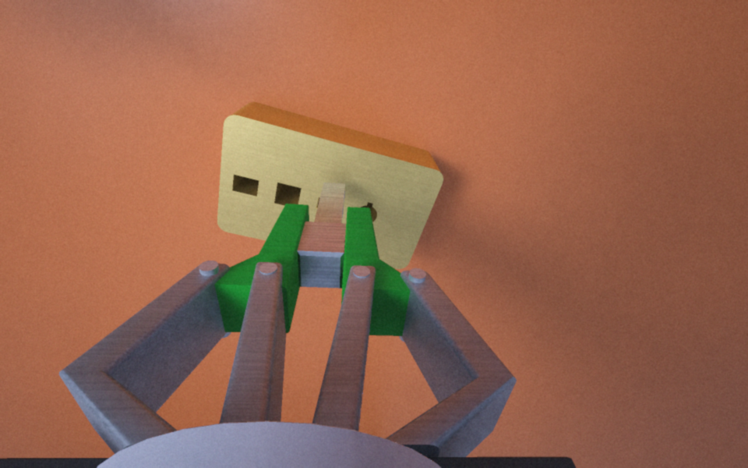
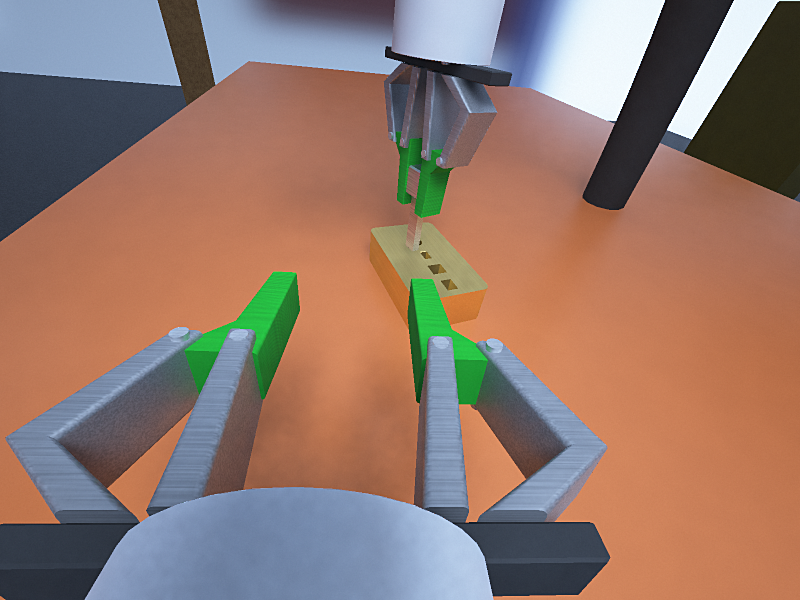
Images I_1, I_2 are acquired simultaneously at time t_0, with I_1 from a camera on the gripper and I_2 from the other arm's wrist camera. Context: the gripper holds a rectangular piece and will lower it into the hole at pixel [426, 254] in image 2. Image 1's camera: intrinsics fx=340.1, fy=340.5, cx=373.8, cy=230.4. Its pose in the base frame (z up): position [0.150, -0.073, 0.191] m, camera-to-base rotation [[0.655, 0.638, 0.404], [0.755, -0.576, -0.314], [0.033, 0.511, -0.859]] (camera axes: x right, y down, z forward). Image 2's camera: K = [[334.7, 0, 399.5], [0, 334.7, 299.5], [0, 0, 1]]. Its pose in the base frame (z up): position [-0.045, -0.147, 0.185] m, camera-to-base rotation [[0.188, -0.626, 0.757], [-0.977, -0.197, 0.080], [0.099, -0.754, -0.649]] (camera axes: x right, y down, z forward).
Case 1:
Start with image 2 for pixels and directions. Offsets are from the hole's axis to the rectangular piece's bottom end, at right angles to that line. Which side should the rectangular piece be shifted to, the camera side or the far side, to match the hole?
The far side, 6.1 mm.
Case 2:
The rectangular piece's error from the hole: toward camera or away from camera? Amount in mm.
Toward camera, 6.1 mm.
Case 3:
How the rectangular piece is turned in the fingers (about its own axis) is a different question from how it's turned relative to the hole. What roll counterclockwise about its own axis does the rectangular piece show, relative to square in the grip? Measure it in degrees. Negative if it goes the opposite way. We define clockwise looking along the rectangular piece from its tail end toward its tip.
0
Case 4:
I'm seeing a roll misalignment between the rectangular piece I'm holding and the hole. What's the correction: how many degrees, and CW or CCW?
12° CW
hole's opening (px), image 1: (328, 205)
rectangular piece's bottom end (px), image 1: (334, 188)
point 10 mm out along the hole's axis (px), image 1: (326, 214)
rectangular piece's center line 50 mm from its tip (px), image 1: (324, 245)
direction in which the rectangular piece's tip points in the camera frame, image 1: [-0.03, -0.51, 0.86]
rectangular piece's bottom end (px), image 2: (411, 247)
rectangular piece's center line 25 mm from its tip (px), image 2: (415, 220)
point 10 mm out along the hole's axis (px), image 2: (427, 244)
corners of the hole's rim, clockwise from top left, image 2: (420, 252), (426, 251), (431, 257), (425, 258)
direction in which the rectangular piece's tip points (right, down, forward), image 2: [-0.10, 0.75, 0.65]
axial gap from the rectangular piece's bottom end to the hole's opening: 8.4 mm
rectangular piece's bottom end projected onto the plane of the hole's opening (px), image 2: (410, 256)
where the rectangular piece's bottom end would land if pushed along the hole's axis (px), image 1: (335, 181)
